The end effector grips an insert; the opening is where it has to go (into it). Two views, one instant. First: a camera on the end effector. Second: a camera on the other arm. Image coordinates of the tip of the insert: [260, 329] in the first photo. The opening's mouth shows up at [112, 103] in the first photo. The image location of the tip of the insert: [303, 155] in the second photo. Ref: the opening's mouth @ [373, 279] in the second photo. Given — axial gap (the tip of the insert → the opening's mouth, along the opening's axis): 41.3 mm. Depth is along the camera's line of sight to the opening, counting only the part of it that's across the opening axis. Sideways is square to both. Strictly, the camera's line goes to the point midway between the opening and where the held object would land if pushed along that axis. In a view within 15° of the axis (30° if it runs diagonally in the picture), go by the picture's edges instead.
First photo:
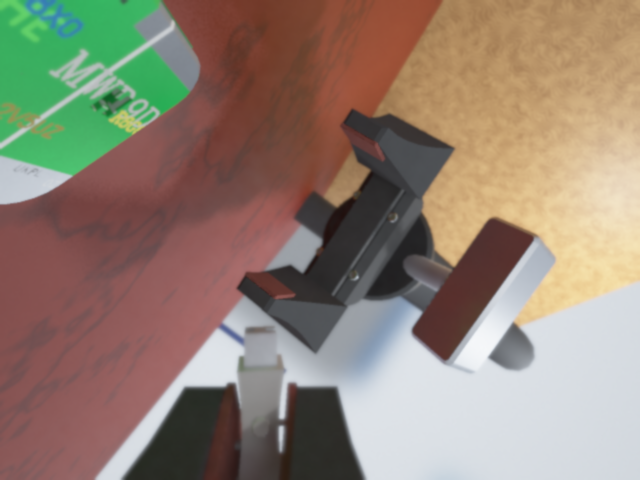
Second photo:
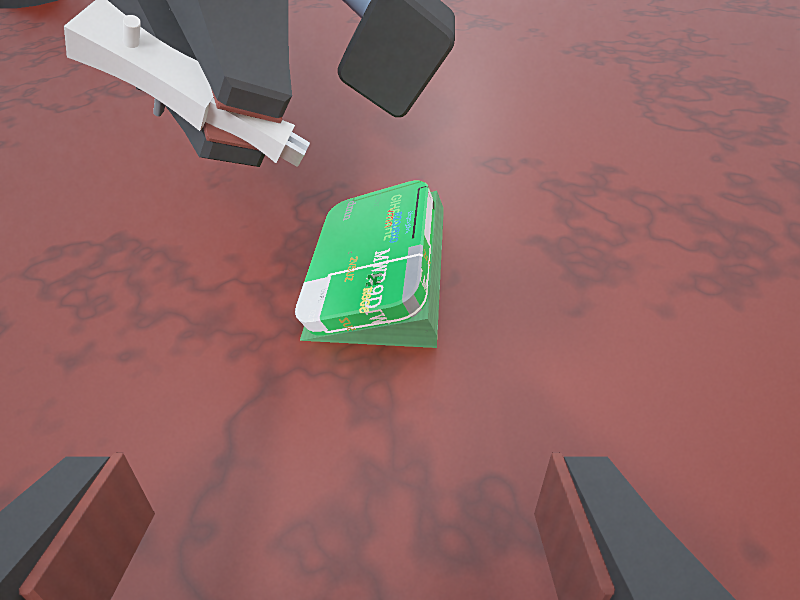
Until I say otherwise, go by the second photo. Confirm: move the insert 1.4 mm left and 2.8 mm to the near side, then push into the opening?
Not yet. Swing the insert's rear end 30.1° right and 18.0° to the near side, pivoting on its tip. Roll it 9.4° counterclockwise, as seen from its rear end. Then make that move, and guide it straight in.

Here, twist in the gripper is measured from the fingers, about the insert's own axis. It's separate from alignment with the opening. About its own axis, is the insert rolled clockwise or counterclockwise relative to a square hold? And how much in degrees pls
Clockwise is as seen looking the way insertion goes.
9.4° clockwise
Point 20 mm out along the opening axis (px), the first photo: [185, 210]
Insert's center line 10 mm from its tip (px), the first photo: [260, 398]
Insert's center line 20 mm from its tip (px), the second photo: [221, 106]
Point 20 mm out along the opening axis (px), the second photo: [343, 229]
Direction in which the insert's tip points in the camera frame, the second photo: [0.83, 0.41, 0.37]
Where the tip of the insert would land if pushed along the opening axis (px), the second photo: [374, 271]
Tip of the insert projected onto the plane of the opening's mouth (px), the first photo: [100, 96]
